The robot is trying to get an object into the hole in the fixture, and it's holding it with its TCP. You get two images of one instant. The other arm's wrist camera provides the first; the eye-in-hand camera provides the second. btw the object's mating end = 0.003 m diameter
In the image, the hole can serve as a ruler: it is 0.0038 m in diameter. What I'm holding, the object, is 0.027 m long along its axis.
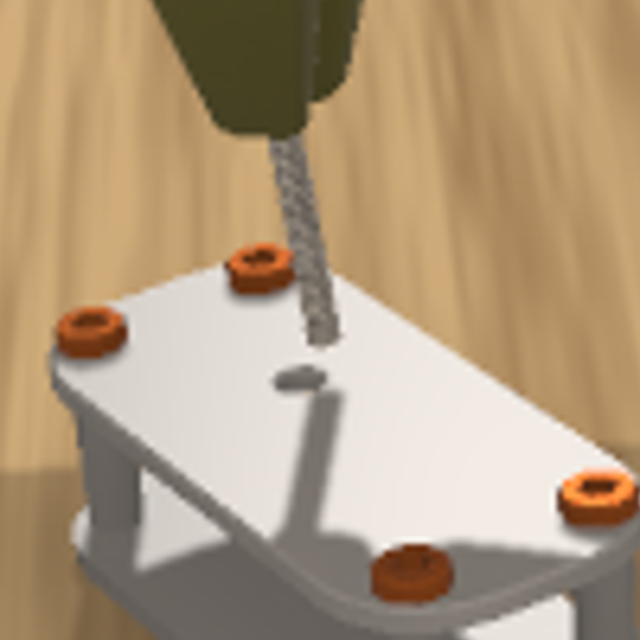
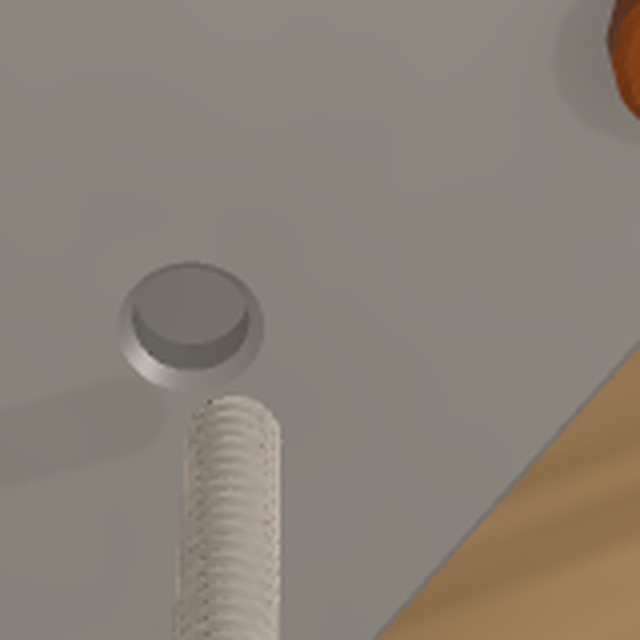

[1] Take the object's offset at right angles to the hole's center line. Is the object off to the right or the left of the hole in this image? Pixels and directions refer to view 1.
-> The right
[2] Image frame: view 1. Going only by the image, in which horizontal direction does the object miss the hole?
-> Rightward
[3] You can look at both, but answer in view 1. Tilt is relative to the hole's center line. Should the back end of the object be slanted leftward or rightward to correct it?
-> It should be slanted rightward.
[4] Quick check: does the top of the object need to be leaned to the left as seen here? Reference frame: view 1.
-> No.
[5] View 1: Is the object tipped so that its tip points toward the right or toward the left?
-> Its tip points toward the right.
